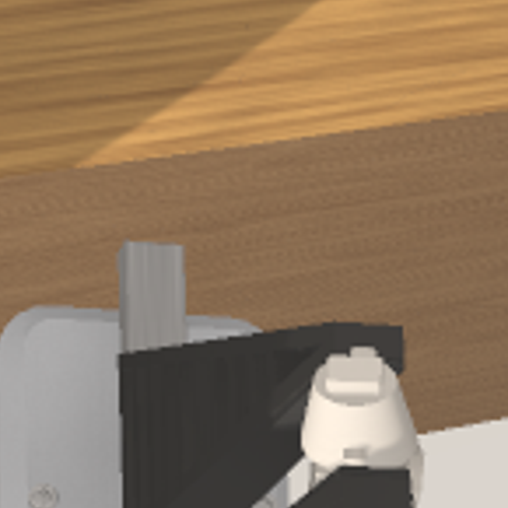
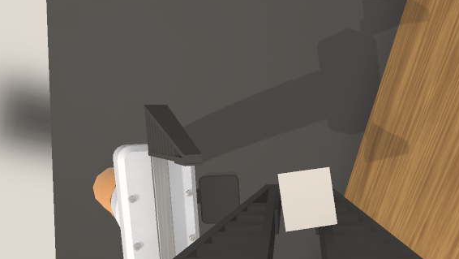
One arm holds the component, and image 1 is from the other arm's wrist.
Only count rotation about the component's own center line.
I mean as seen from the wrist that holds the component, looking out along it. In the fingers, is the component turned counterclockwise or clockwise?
counterclockwise
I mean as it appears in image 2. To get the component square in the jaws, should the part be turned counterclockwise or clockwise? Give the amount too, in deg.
clockwise, 8 deg
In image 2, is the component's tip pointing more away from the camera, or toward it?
away
